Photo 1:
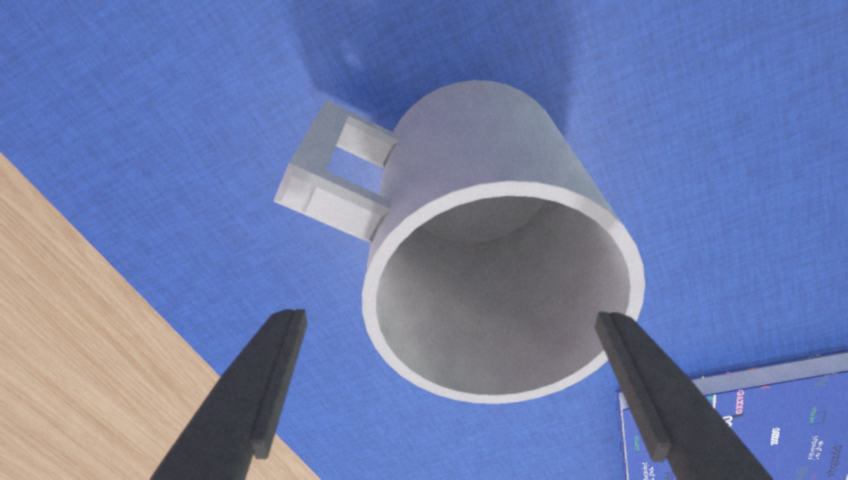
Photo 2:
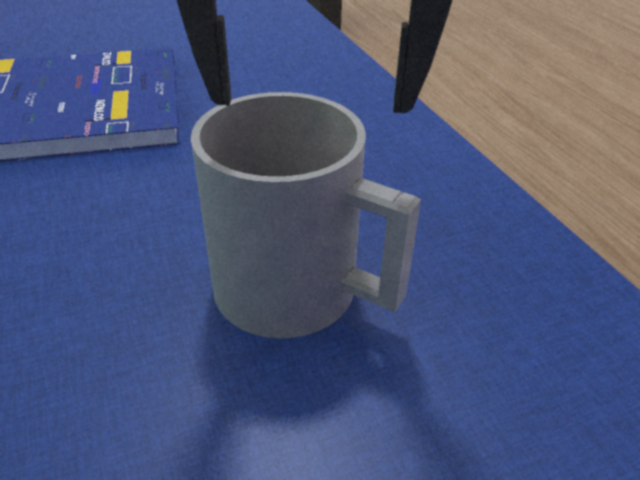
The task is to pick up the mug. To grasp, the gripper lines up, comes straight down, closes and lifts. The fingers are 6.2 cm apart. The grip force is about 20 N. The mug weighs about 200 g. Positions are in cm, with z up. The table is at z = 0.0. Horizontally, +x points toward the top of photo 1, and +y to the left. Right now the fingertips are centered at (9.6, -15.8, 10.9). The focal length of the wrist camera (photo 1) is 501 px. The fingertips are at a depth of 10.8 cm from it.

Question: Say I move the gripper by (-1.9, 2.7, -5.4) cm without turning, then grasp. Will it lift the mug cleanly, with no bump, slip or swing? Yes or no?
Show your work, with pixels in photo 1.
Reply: Open fingertips: (263, 252) and (454, 254)
Their height above the table: 5.5 cm
Way in: clear.
The fingers overlap it by 3.4 cm from their tips.
Width at the pads: 0.2 cm
Once gripped, the pads press on it head-on.
Weight: about 200 g
Center of mass: (466, 207), 3.0 cm horizontally from the middle of where it's gripped
The pads can hold that.
Answer: Yes

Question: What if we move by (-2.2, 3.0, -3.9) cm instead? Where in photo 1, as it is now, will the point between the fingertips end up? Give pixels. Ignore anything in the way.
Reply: (346, 289)

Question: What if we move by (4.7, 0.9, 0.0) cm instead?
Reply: (406, 99)

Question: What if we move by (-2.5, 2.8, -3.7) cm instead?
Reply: (351, 301)

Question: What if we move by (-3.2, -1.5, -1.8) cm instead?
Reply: (498, 363)

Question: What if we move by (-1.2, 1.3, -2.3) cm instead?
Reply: (397, 296)
